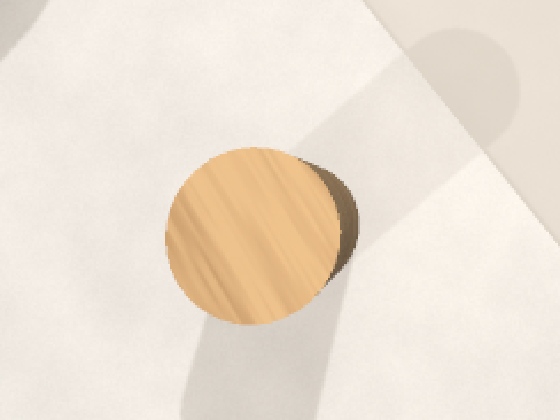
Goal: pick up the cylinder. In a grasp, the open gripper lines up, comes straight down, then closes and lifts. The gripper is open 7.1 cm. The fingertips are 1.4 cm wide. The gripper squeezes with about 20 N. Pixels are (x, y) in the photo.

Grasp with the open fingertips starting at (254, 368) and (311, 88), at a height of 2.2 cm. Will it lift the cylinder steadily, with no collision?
Yes.
